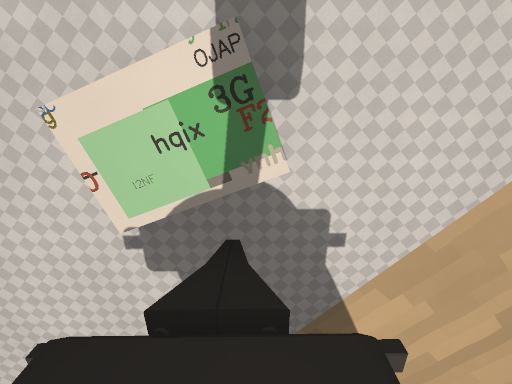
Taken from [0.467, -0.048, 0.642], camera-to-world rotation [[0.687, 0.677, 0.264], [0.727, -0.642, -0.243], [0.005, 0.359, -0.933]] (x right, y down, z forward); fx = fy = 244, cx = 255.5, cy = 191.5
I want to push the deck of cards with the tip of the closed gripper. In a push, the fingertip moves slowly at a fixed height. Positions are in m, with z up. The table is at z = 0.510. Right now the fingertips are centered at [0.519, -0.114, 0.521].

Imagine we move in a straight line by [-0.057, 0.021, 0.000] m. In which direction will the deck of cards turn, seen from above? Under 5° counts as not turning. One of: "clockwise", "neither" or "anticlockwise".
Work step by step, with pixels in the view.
The push goes from [233, 250] to [181, 155].
In the view, it goes mostly up.
The center of mass is at [175, 138].
The push's line passes through the center of mass.
Pushing up, through the center of mass, slides it with almost no turn.
Answer: neither

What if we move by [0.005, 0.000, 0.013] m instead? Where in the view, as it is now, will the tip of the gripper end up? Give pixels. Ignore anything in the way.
[238, 271]
